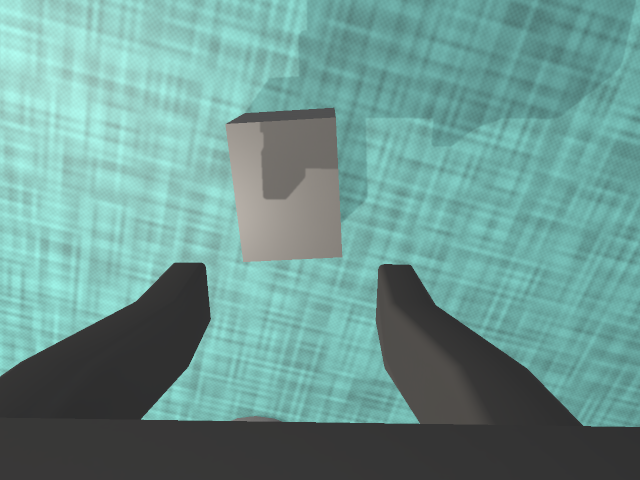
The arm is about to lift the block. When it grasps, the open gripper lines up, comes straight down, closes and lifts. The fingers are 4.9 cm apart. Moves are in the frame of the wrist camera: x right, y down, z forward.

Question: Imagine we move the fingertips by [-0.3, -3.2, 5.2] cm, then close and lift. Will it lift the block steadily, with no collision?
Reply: No

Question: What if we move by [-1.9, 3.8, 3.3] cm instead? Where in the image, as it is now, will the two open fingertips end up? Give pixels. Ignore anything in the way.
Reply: [177, 386] and [311, 388]

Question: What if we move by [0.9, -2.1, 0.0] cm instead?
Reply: [238, 221] and [406, 222]

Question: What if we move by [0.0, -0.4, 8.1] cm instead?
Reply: [250, 264] and [355, 265]

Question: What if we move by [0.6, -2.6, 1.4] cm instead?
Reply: [237, 208] and [390, 209]

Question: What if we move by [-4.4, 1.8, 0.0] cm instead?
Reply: [57, 355] and [224, 358]

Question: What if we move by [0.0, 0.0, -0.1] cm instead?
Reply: [207, 294] and [377, 295]

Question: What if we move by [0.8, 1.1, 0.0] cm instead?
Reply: [235, 330] and [403, 332]
